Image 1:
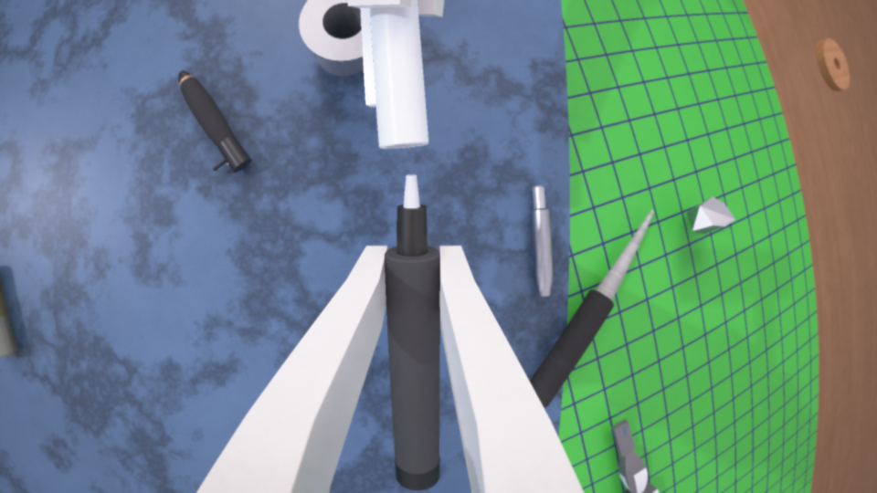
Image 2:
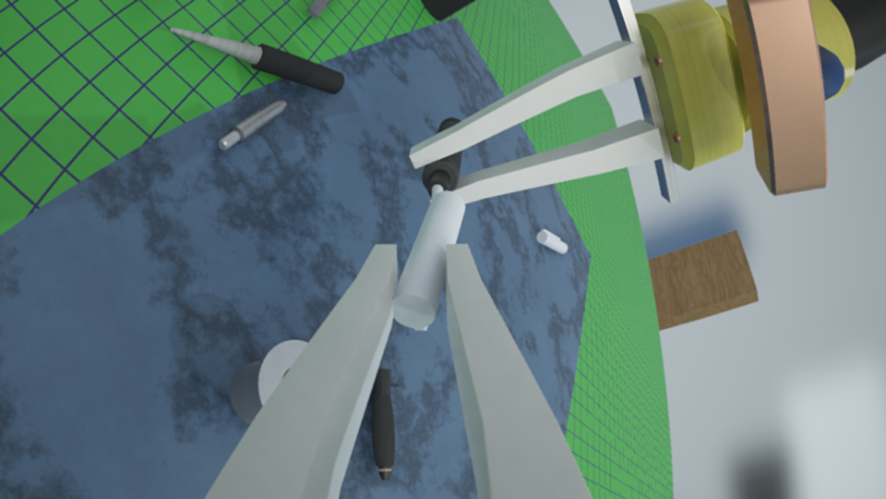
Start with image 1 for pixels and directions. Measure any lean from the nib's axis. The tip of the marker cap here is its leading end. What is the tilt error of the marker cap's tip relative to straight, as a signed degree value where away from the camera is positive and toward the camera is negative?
-8.6°
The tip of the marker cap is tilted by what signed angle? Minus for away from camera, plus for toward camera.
+8.6°
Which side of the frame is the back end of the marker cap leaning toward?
Left
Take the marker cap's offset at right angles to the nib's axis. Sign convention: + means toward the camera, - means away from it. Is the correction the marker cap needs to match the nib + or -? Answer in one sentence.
The correction is -.
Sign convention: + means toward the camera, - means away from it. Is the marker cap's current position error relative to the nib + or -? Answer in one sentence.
The error is +.
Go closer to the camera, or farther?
Farther.
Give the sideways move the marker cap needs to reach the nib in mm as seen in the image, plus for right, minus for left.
+1.8 mm
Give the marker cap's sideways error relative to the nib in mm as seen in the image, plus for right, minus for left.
-1.8 mm
